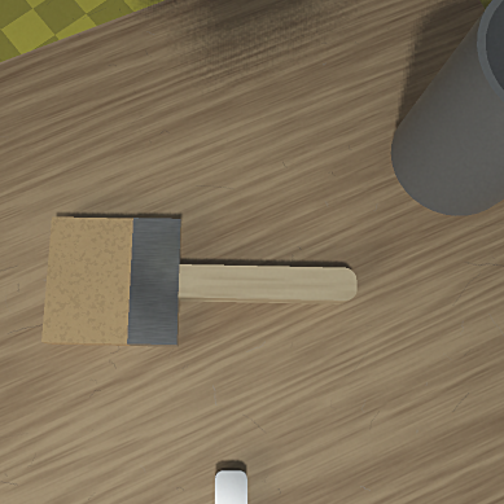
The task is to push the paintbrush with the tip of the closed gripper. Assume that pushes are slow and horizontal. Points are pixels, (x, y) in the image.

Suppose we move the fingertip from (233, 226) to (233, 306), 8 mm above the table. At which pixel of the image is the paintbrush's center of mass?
(162, 282)

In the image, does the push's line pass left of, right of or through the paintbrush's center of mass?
Right of it

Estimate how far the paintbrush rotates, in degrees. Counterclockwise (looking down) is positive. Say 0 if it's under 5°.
-21
